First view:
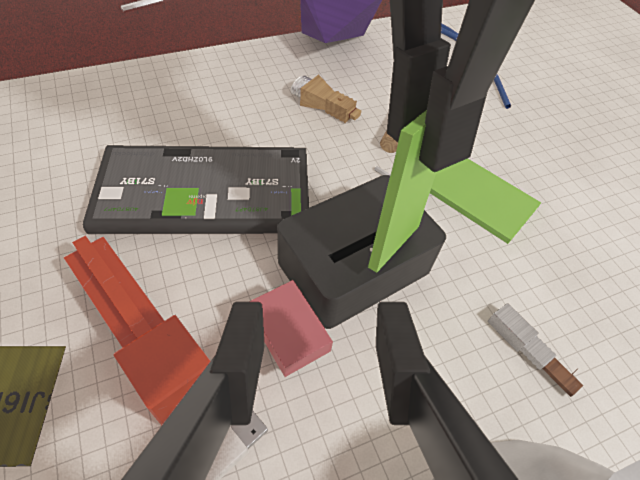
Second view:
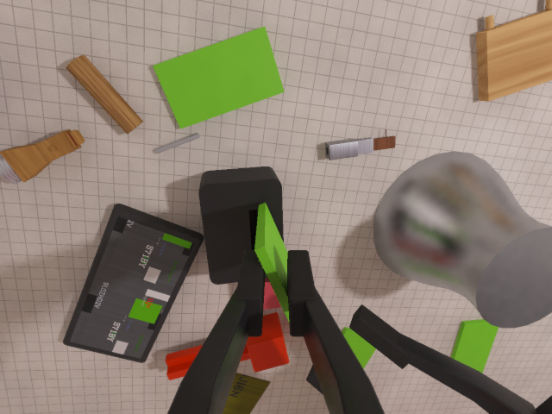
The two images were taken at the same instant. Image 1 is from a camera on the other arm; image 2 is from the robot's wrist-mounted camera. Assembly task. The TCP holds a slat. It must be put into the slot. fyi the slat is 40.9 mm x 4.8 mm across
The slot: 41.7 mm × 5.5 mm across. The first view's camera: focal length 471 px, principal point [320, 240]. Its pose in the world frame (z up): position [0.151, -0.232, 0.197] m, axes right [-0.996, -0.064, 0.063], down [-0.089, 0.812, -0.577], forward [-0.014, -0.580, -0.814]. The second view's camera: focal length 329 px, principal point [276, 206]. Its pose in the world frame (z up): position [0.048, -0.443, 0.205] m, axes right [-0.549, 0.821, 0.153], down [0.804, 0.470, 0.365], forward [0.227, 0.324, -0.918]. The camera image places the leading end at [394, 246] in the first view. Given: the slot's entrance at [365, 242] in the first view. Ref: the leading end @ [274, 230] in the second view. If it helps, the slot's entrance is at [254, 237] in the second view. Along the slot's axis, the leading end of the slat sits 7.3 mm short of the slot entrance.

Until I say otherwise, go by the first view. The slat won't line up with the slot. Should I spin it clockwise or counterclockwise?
Spin it 20° clockwise.
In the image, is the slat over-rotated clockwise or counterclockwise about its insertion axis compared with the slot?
counterclockwise
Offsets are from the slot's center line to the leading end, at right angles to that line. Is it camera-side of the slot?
Yes.
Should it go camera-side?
No.
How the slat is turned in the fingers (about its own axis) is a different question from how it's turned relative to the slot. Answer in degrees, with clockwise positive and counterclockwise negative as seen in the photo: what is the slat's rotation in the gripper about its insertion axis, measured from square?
-23°
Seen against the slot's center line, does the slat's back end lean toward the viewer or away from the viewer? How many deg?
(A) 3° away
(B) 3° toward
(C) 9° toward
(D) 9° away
D
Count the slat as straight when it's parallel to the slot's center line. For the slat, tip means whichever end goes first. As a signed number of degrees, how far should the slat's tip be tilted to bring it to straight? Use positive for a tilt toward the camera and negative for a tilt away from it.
-9°
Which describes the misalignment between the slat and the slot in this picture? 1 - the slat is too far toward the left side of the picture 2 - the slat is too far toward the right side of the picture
2
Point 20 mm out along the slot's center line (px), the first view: [371, 218]
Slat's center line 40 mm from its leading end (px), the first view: [413, 182]
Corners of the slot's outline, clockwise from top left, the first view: [328, 255], [394, 222], [400, 229], [334, 263]
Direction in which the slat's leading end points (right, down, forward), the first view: [-0.09, 0.70, 0.71]
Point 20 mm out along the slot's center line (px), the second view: [257, 251]
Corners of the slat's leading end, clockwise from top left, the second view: [258, 205], [265, 202], [289, 255], [282, 258]
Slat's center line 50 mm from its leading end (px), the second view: [276, 263]
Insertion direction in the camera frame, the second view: [-0.15, -0.36, 0.92]
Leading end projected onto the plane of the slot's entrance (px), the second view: [272, 226]
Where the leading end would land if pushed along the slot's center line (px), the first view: [391, 254]
